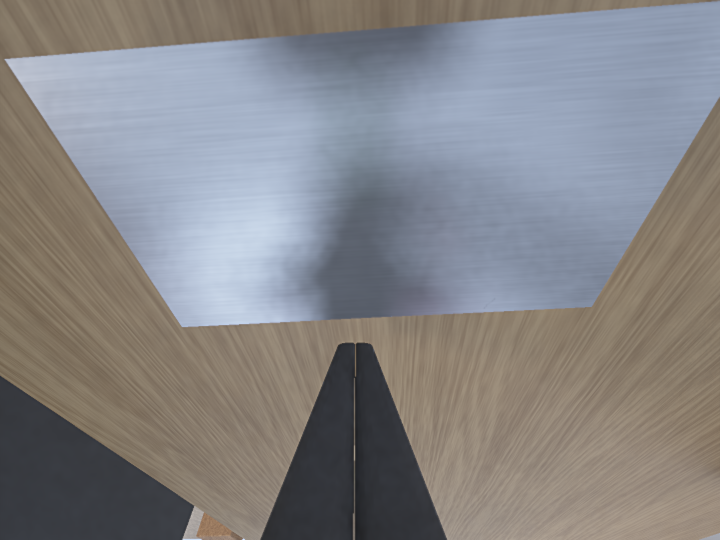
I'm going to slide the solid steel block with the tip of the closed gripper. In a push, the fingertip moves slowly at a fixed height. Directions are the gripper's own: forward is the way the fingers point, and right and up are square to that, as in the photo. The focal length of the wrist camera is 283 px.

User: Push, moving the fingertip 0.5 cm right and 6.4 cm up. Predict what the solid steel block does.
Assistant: It slides along with almost no turn.
